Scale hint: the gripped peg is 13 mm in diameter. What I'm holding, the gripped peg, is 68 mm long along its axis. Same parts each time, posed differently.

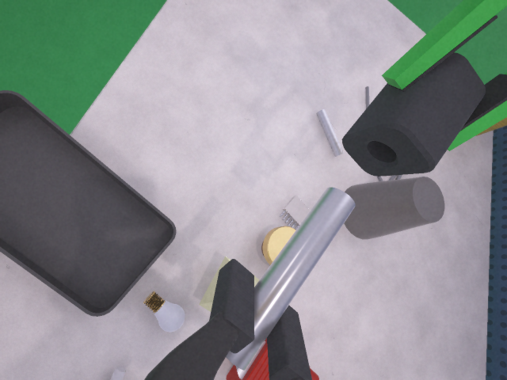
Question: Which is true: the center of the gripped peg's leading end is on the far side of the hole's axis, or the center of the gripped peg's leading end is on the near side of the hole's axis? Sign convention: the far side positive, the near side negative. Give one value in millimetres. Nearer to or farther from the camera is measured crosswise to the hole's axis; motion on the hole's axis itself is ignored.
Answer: -5.2

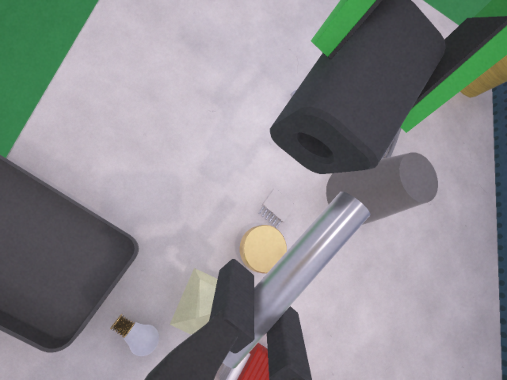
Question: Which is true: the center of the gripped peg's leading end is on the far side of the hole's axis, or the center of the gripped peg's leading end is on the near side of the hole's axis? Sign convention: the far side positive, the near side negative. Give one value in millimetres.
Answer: 14.8
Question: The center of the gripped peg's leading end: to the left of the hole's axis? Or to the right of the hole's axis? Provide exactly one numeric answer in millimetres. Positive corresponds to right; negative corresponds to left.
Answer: 21.7

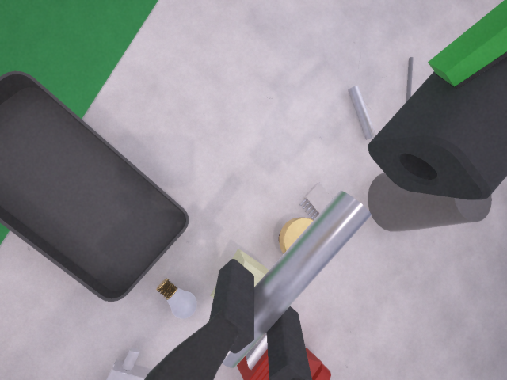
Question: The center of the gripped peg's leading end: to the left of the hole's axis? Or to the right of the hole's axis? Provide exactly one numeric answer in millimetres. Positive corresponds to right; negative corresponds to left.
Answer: -7.2
